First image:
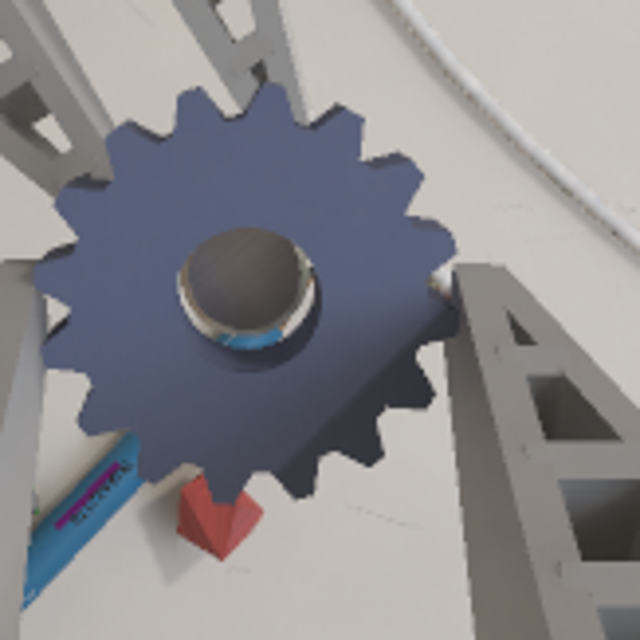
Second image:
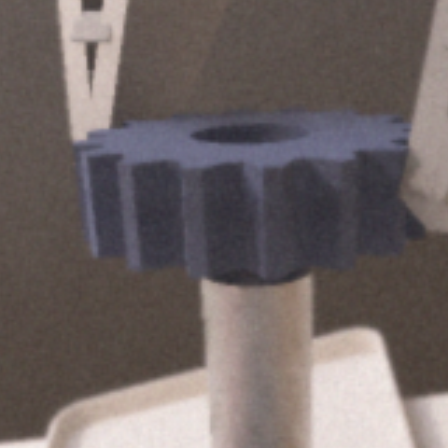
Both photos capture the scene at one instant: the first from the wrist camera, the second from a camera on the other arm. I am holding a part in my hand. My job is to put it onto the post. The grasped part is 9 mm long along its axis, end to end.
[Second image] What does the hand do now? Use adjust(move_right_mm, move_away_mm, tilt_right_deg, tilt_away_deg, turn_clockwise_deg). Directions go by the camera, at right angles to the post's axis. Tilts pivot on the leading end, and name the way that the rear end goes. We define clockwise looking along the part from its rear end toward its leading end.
adjust(0.1, -0.1, 0, 0, 0)
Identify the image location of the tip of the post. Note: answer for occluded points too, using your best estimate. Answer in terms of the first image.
(245, 274)
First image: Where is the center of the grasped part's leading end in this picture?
(246, 281)
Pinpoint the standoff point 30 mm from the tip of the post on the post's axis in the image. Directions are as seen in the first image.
(249, 345)
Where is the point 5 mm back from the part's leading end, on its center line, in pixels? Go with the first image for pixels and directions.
(247, 291)
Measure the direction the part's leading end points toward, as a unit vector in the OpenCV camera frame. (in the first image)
[-0.03, -0.19, 0.98]
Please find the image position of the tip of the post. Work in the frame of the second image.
(256, 262)
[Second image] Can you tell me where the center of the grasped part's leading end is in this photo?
(254, 229)
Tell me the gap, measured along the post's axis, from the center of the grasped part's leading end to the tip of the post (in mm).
3 mm
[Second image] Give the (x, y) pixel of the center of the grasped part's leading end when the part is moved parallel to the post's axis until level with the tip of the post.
(255, 262)
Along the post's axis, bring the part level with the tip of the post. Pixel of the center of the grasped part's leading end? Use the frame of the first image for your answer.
(246, 275)
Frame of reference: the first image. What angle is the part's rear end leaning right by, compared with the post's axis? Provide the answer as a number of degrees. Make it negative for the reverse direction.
0.0
